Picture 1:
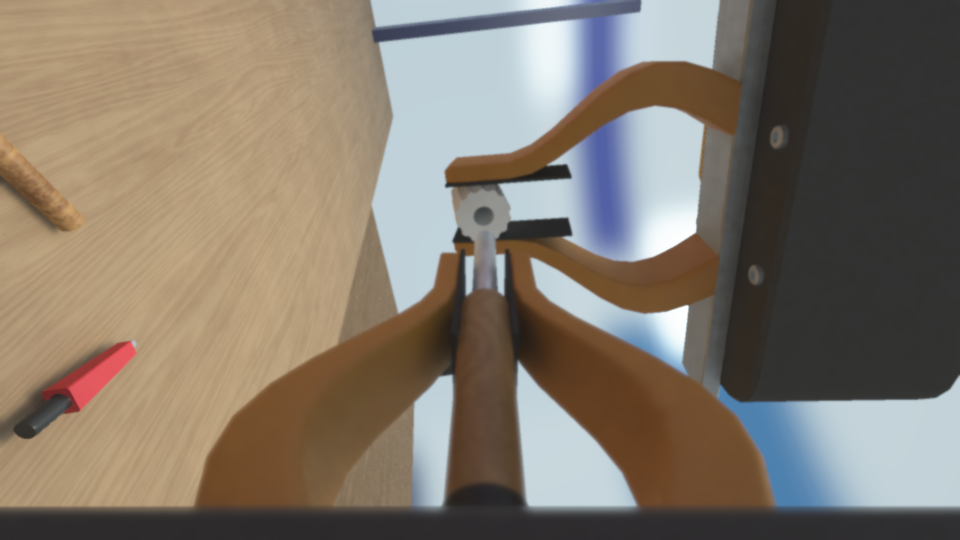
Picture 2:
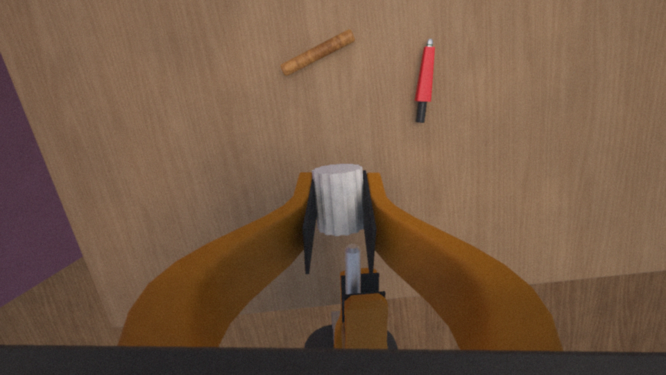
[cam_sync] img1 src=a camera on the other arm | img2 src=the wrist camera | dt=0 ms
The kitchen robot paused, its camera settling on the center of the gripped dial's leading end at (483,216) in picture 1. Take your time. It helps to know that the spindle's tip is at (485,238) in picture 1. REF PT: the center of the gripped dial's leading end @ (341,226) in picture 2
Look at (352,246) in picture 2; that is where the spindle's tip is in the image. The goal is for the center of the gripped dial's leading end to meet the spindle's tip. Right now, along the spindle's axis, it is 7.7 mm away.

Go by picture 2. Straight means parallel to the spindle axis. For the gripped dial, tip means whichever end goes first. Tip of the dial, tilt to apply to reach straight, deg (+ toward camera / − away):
-7°
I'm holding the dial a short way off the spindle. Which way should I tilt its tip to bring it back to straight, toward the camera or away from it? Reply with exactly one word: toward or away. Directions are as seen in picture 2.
away
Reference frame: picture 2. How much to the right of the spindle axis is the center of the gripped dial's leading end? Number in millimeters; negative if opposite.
-3.5
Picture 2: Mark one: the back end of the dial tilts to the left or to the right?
left
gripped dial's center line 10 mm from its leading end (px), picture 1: (479,204)
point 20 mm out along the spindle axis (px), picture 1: (485,213)
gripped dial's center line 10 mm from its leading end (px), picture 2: (339,197)
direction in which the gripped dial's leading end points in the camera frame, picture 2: [0.08, 0.96, 0.26]
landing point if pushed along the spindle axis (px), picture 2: (342,246)
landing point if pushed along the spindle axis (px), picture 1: (483,226)
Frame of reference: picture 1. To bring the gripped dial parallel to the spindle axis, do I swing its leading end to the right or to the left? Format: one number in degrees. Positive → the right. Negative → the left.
-8
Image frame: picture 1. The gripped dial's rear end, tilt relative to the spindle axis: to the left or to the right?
left
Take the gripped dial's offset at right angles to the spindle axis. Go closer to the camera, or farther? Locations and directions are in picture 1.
Farther.
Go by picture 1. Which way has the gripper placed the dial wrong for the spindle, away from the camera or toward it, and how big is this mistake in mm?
Toward the camera, 3.5 mm.
